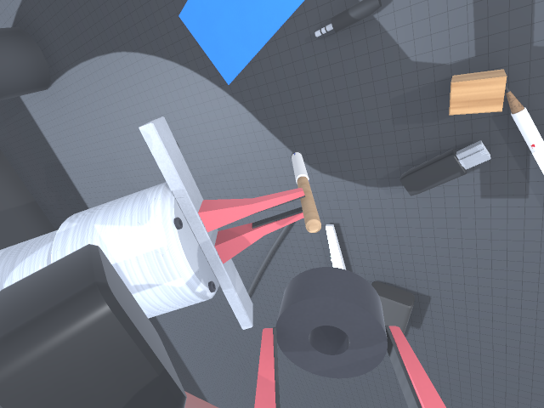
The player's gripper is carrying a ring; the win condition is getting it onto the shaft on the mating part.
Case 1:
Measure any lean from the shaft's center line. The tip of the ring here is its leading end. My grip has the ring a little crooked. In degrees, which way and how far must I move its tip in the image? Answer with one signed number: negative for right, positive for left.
11.3°

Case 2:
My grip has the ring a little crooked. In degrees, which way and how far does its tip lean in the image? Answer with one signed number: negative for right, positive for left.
-11.3°

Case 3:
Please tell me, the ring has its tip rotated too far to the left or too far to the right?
Too far to the right.

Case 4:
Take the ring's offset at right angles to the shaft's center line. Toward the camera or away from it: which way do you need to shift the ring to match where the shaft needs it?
Toward

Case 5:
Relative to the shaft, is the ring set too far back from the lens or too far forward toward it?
Too far back from the lens, 2.4 mm.
